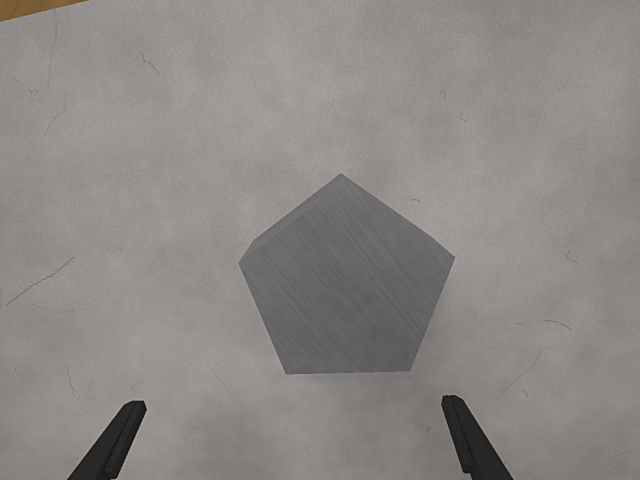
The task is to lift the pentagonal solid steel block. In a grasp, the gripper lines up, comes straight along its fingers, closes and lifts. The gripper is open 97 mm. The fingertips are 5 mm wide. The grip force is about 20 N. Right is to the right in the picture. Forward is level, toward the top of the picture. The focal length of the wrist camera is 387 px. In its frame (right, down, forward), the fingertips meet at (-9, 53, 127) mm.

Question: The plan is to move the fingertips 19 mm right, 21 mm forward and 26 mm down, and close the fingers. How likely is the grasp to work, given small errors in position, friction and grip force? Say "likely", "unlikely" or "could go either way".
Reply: unlikely

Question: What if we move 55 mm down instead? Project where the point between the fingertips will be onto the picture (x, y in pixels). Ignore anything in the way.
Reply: (301, 325)

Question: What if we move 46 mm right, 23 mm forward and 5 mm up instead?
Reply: (442, 347)

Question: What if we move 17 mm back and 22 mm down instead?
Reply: (298, 402)

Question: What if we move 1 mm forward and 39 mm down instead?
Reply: (299, 340)

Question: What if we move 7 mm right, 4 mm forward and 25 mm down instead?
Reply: (315, 352)

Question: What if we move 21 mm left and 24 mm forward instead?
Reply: (224, 336)

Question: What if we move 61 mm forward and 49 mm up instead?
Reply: (268, 275)

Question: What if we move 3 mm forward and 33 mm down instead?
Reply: (298, 343)
